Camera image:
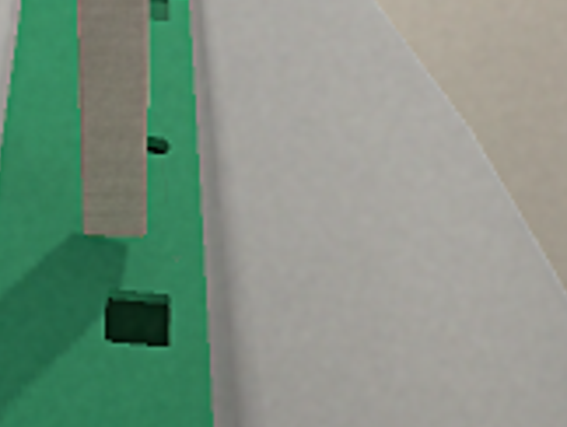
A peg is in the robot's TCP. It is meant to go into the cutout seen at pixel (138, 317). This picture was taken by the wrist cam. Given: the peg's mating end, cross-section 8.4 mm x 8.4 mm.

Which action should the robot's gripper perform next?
Tilt the peg's back end 11° right and 9° closer to the camera, pivoting on its tip. Move the peg 6.6 mm right and 11.9 mm closer to the camera. Then slide it straight in.

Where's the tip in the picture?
x=115, y=218

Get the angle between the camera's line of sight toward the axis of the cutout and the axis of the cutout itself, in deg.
35

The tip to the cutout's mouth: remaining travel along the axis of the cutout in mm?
4.9 mm

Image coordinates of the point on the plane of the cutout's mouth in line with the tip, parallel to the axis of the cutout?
x=109, y=239

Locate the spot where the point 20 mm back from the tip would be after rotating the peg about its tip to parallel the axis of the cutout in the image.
x=139, y=122

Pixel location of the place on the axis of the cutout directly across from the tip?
x=145, y=297
